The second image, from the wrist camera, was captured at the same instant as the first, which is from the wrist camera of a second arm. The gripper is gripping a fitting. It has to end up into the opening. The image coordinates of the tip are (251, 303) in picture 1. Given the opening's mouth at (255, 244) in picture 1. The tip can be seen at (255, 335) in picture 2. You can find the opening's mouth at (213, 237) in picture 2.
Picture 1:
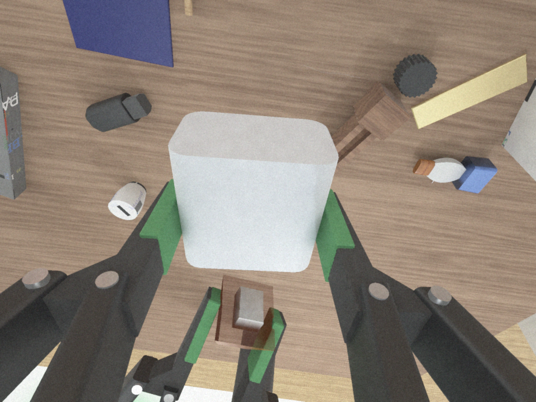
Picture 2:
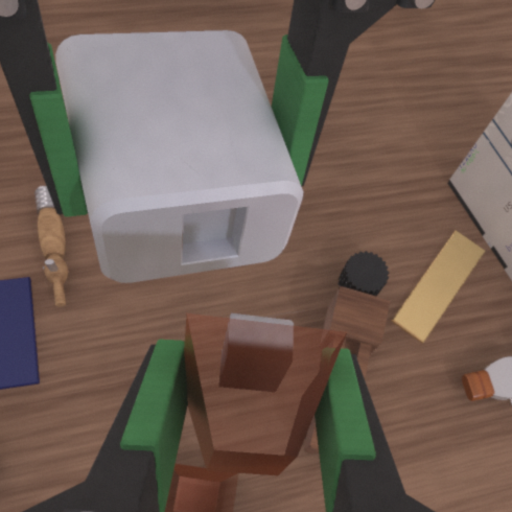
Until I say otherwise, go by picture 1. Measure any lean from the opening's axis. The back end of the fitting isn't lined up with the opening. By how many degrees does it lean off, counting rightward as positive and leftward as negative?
-18.5°

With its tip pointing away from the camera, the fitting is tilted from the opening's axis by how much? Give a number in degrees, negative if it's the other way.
1.2

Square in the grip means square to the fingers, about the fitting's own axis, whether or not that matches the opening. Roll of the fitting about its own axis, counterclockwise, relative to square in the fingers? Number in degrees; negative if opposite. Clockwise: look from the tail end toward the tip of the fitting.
-7.7

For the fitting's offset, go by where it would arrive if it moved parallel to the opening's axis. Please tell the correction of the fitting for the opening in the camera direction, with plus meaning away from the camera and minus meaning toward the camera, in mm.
+9 mm

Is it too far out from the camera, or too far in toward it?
Too far in toward the camera, 9 mm.
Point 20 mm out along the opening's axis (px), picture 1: (253, 272)
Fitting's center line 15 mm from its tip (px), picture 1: (241, 318)
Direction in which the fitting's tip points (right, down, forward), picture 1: [0.40, -0.72, -0.57]
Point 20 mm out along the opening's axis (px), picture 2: (234, 308)
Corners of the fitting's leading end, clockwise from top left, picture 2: (231, 313), (291, 320), (275, 354), (223, 348)
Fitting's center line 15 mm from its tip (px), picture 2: (252, 402)
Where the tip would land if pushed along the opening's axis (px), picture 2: (217, 212)
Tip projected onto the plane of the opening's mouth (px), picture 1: (255, 261)

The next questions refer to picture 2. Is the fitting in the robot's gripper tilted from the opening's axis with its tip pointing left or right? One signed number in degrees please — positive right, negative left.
17.8

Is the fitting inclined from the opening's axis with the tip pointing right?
Yes
